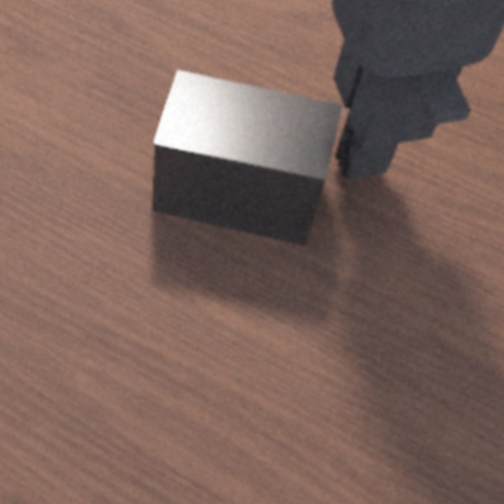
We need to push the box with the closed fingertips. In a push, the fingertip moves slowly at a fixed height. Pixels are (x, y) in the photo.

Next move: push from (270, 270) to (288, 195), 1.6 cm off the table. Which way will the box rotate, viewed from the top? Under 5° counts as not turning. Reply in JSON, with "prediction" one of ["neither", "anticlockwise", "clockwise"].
{"prediction": "anticlockwise"}
